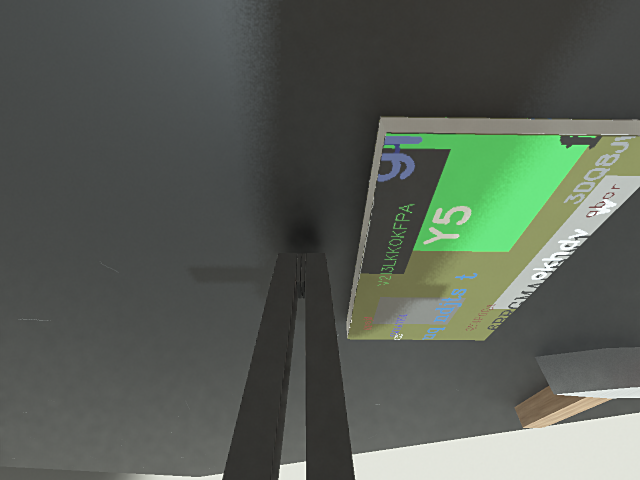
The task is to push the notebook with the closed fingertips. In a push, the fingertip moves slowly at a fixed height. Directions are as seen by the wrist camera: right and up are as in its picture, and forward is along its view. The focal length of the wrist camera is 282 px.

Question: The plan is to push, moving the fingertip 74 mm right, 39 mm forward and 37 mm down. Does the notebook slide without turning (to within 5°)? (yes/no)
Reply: no

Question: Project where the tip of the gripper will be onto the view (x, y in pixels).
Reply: (421, 315)

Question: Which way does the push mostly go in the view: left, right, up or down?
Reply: right

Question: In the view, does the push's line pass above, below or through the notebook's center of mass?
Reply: Below it
